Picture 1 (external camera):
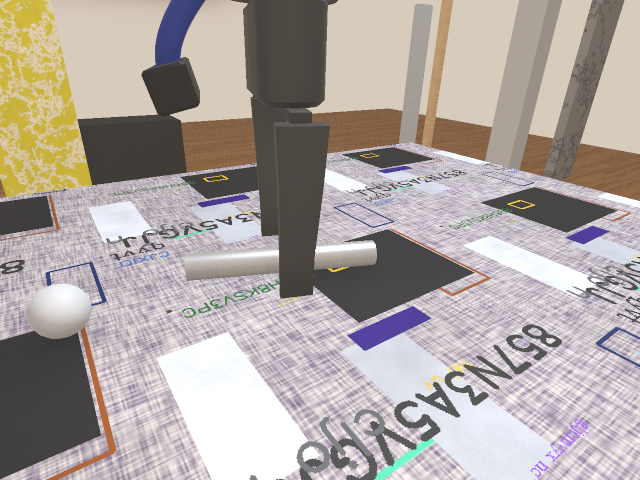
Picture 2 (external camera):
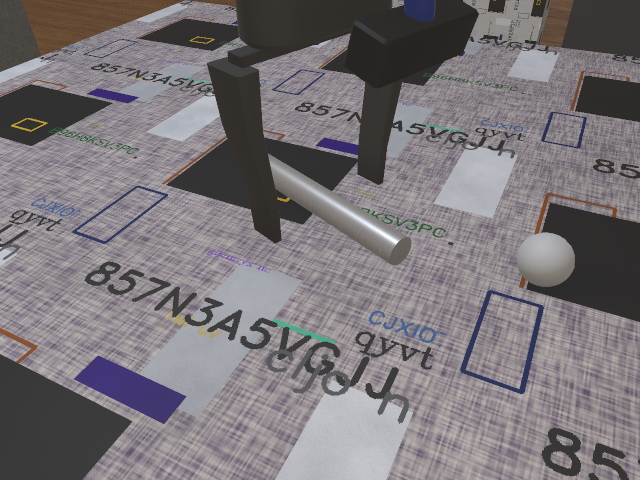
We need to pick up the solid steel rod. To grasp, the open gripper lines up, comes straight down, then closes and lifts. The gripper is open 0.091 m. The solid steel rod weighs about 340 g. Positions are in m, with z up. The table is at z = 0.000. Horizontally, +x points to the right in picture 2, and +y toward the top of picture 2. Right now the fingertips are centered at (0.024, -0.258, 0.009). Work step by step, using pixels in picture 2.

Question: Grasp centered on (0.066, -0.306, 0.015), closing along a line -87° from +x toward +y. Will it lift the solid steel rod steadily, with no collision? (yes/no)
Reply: Open fingertips: (382, 198) and (405, 291)
Their height above the table: 0.015 m
Way in: clear.
The fingers overlap it by 0.005 m from their tips.
They meet a corner or a slope.
That's too steep for friction to hold.
Answer: no
